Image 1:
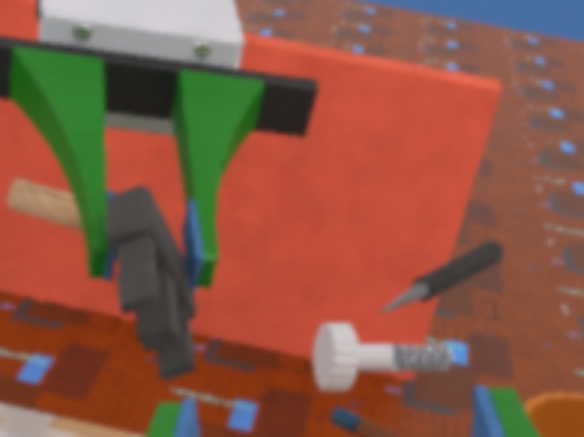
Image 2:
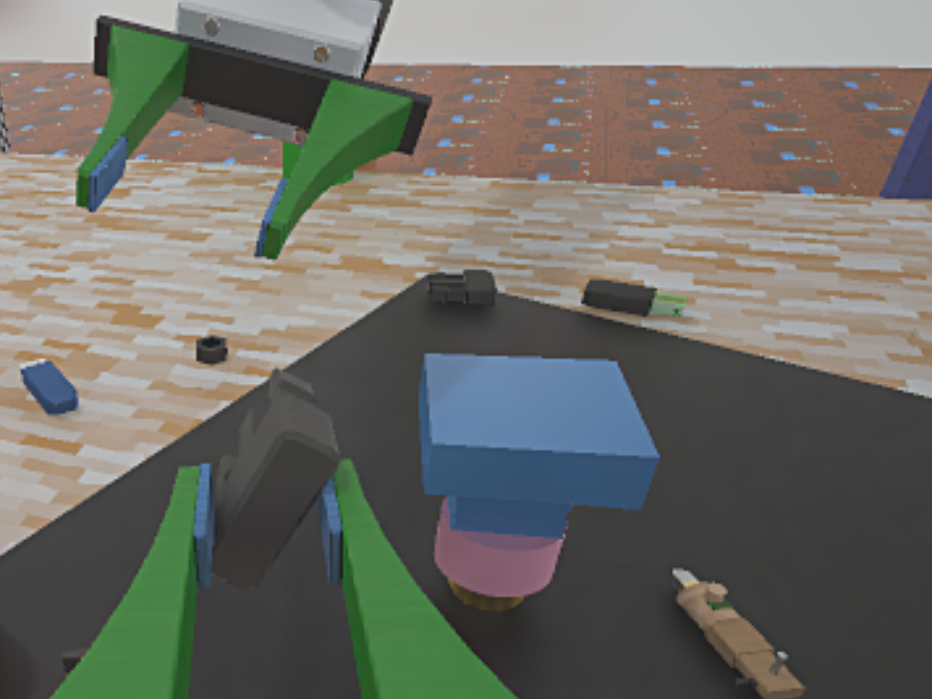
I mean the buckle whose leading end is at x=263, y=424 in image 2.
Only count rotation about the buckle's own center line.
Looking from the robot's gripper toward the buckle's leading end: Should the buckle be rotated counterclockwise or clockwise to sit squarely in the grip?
Counterclockwise

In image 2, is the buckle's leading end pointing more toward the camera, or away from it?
Away

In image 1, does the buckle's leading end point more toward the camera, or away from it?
Toward

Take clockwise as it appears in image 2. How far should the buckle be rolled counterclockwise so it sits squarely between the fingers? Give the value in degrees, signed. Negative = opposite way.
31

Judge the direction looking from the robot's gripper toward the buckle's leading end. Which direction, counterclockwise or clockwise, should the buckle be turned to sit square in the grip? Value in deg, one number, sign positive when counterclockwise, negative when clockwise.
31

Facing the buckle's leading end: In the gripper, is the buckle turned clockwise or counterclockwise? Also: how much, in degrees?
31 degrees counterclockwise
